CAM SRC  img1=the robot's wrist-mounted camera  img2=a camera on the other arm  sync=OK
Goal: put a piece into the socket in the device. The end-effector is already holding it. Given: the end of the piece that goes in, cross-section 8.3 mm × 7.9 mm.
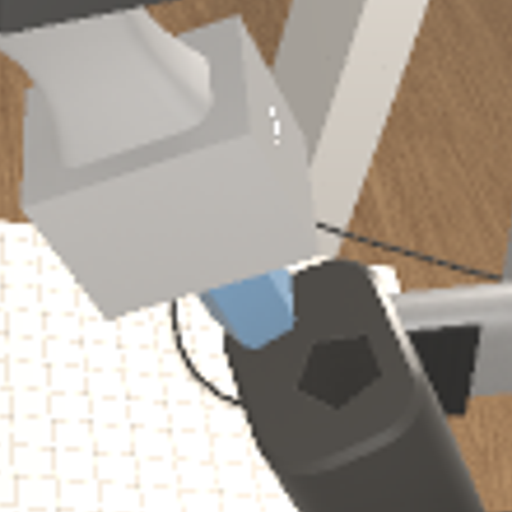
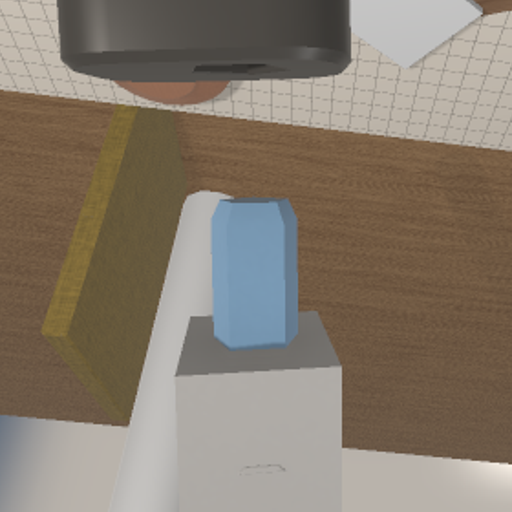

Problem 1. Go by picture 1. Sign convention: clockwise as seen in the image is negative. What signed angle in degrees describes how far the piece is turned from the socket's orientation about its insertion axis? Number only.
-12

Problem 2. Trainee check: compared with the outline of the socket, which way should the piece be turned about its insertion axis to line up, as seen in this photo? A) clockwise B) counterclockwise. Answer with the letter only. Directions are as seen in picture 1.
B

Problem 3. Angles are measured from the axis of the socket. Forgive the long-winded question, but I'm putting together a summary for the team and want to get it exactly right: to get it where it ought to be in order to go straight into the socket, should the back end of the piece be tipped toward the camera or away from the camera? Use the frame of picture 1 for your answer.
Toward

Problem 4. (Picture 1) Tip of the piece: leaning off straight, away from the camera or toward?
Toward

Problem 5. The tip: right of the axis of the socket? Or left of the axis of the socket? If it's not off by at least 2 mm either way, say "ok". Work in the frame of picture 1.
Left

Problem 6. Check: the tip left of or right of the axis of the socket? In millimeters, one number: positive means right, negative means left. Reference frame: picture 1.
-3.8
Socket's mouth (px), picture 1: (338, 369)
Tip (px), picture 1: (263, 318)
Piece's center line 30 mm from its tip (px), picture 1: (126, 101)
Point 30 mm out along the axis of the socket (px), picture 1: (230, 176)
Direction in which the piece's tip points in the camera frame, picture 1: [0.48, 0.48, 0.73]
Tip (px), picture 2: (254, 200)
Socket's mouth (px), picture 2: (238, 69)
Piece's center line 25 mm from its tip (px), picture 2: (259, 449)
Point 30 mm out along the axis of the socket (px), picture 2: (252, 398)
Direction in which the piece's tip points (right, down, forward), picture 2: [0.00, -0.99, -0.12]
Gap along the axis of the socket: 11.8 mm
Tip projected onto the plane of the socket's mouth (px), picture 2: (248, 74)
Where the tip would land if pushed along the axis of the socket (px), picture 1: (303, 387)

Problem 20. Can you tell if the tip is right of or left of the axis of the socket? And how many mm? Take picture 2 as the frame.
Right, 1.0 mm

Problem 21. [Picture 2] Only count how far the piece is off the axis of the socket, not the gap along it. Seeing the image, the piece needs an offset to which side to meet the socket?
The left
